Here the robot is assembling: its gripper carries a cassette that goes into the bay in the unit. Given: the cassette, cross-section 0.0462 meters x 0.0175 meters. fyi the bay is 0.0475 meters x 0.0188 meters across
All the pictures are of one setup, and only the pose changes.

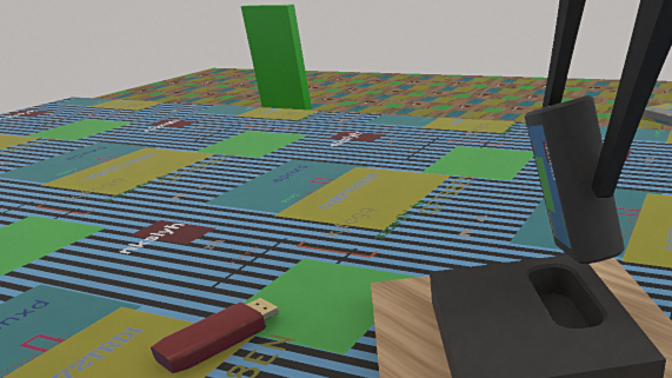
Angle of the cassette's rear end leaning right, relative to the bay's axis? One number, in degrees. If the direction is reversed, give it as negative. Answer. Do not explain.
-16
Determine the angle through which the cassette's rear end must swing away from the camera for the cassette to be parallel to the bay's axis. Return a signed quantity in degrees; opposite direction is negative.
-12
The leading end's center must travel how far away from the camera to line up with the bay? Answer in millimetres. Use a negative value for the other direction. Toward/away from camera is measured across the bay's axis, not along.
-2.7
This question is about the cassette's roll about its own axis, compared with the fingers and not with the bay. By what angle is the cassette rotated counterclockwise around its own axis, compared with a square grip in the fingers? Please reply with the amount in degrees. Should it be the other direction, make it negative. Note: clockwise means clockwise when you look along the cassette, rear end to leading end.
0

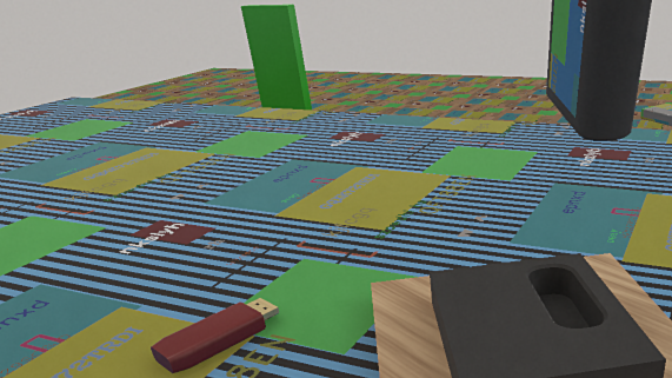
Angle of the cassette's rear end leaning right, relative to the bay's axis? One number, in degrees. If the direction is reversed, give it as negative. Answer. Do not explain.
+3
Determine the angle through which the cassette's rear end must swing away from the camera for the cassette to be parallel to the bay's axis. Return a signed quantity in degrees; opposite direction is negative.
+8
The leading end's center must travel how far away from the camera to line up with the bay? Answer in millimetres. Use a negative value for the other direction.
-3.9

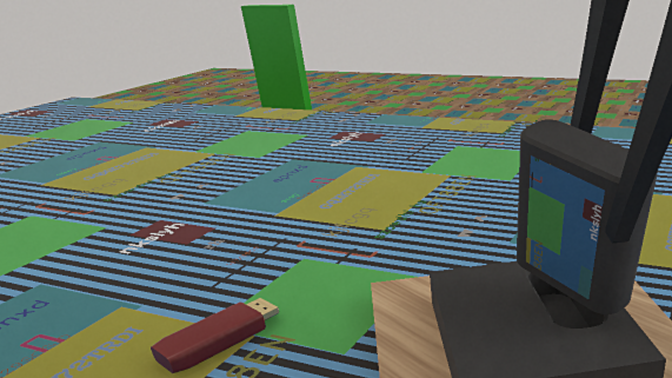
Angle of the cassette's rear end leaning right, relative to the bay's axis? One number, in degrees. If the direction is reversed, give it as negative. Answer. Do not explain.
+3
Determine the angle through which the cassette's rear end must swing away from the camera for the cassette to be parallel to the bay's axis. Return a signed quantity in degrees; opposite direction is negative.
+12
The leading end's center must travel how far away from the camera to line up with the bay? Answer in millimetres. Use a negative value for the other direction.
+8.5
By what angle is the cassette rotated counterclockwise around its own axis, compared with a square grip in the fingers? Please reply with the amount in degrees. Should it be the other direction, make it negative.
+33

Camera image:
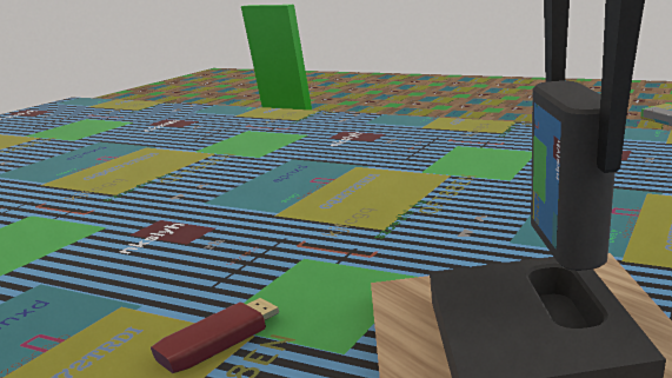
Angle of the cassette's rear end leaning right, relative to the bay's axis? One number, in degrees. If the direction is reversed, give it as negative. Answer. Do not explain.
0
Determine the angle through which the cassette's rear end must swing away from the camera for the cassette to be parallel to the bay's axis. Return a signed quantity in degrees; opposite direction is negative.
0
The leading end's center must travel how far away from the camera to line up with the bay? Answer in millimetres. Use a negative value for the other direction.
0.0
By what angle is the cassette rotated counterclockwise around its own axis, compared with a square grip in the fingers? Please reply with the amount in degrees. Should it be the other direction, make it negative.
0

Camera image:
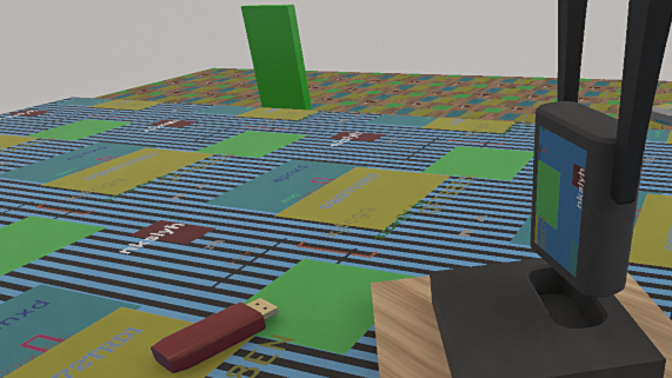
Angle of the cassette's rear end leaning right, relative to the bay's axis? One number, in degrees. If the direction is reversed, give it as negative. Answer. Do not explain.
+2
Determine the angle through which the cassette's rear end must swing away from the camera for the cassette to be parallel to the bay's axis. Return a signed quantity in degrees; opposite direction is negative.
+1
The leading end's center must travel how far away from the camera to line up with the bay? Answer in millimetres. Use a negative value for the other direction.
+7.8
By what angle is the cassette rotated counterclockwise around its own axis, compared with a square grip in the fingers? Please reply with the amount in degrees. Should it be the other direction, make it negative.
+12

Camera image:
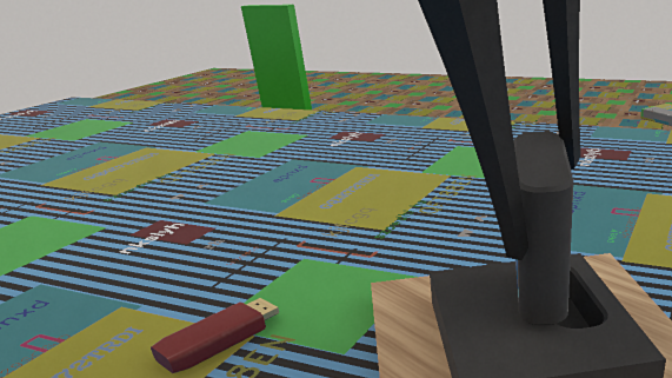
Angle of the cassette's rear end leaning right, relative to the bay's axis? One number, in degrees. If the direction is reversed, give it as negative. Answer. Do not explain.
-1
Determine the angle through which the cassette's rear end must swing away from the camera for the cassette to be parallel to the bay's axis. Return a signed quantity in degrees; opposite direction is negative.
+6
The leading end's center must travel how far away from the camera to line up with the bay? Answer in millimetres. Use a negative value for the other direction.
+3.6
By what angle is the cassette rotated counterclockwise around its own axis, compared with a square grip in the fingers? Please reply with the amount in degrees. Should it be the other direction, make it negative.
+26

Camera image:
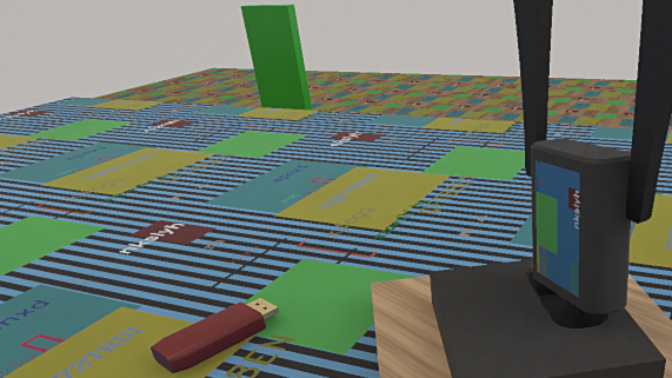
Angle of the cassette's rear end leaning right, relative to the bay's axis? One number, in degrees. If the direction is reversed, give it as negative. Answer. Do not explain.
-2
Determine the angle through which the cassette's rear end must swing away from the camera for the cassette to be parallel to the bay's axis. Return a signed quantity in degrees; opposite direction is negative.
-6
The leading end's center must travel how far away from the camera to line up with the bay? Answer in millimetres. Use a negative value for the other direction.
+4.5
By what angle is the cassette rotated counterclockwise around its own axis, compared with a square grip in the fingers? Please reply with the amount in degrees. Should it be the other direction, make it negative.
-8
